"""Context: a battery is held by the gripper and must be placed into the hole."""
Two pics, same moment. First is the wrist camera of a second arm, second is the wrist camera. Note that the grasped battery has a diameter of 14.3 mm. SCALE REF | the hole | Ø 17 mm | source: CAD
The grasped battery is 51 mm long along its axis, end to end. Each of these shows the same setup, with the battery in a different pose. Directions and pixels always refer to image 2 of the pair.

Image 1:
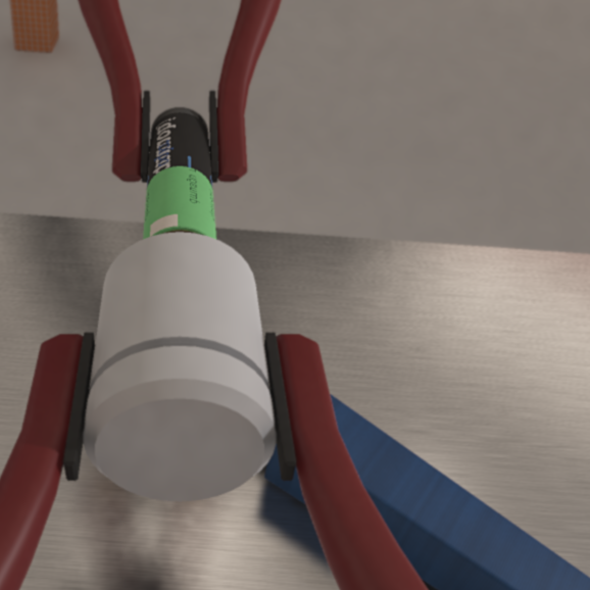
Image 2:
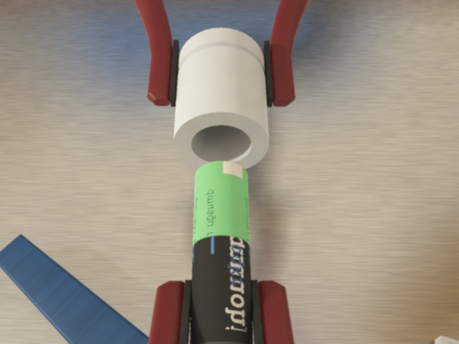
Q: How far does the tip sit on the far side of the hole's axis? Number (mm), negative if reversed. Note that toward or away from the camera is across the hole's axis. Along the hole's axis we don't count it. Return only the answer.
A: 0
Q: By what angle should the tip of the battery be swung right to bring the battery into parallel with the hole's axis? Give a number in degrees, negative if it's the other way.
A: 0
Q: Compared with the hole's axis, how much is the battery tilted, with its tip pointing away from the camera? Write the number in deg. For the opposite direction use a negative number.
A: 0
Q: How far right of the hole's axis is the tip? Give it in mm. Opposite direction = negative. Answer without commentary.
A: 0
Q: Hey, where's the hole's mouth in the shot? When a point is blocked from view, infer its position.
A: (221, 145)

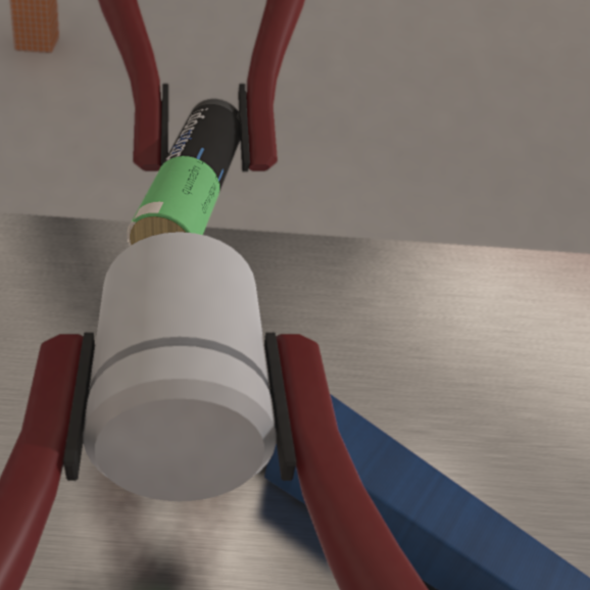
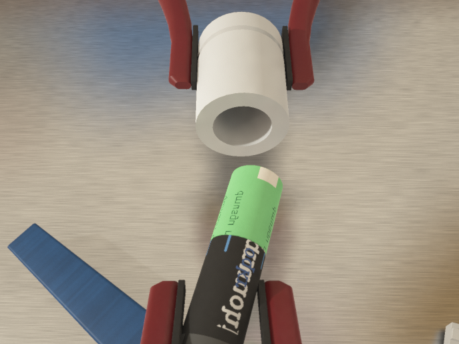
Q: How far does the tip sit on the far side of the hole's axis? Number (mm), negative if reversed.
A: 2
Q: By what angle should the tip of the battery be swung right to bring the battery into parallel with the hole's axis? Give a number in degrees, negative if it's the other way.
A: -15
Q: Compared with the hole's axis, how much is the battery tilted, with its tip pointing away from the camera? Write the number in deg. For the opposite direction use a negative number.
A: 3
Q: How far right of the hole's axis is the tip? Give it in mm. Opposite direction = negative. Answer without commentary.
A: 4
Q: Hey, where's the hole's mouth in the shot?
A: (242, 127)

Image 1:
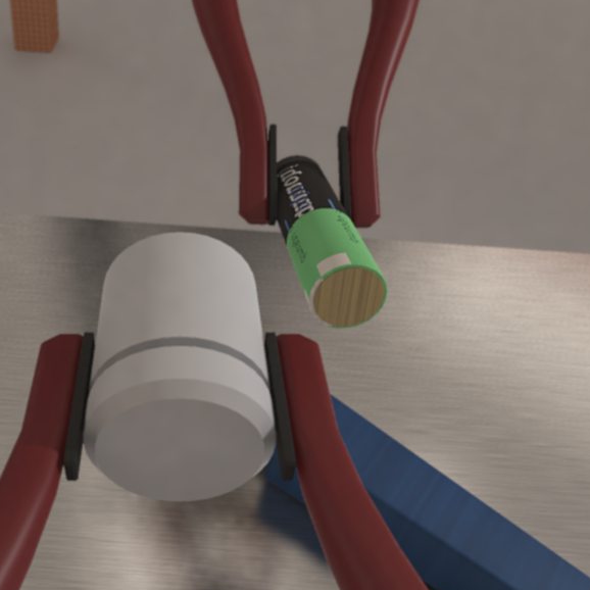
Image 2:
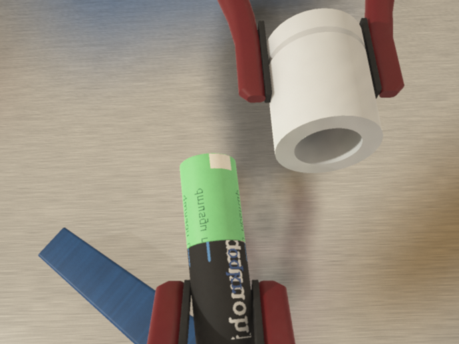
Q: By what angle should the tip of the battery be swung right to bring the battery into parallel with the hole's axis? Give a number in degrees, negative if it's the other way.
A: 2
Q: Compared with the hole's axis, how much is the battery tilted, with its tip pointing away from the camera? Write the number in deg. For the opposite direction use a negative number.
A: -7
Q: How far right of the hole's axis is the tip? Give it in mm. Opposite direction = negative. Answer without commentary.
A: -31
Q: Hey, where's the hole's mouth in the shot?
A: (327, 147)

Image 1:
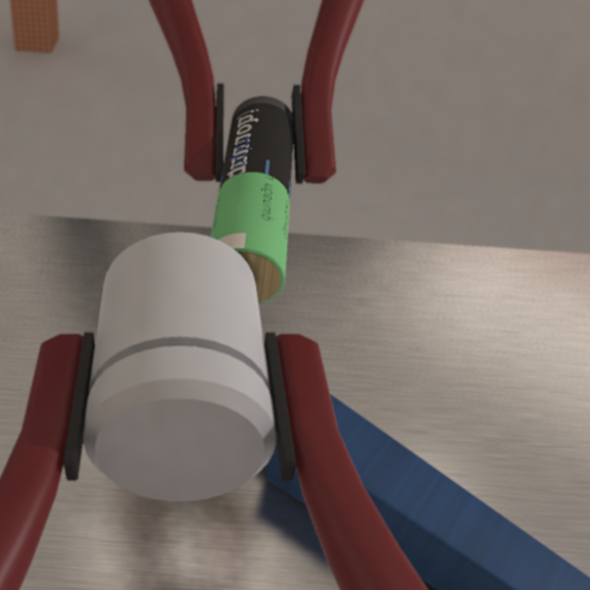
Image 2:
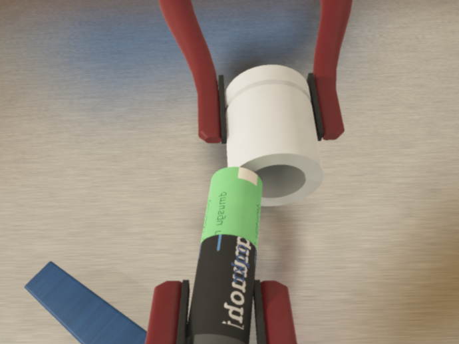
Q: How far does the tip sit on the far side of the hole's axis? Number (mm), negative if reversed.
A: -4
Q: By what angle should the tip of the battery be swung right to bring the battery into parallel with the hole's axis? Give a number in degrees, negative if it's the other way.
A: -8
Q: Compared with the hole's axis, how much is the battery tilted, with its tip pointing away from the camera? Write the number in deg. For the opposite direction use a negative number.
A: 7
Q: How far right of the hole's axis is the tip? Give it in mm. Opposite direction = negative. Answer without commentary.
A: -11
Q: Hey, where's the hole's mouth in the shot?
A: (275, 182)

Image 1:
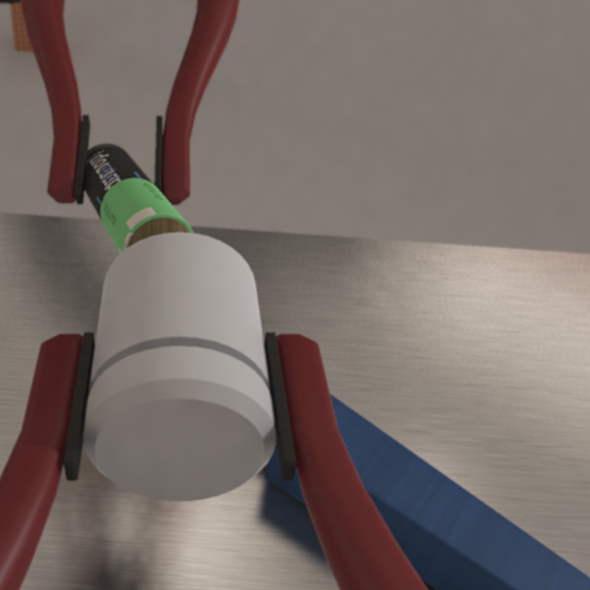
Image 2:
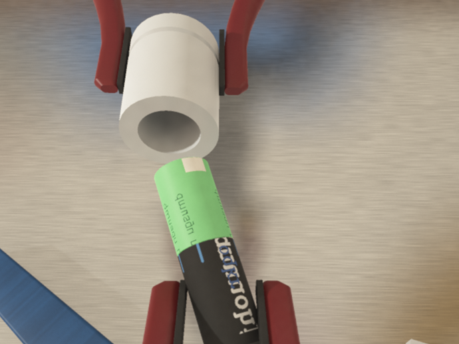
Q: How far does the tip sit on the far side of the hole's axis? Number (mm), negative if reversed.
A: -1
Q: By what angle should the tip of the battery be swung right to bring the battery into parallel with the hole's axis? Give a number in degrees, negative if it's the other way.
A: 19
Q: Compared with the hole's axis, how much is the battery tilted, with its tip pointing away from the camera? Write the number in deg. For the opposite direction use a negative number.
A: -10
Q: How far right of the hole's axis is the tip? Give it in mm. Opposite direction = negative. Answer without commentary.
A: 4
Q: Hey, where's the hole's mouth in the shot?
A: (169, 133)
